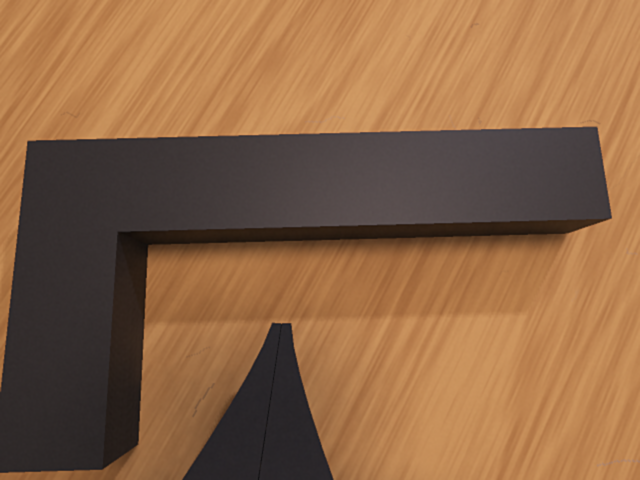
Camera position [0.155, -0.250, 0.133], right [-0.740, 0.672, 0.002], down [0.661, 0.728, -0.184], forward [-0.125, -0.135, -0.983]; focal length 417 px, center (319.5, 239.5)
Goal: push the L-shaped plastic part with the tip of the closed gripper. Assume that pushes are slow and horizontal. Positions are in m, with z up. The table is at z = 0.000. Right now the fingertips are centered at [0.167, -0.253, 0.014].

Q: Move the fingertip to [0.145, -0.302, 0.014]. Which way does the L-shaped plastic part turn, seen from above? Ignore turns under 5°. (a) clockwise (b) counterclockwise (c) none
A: c
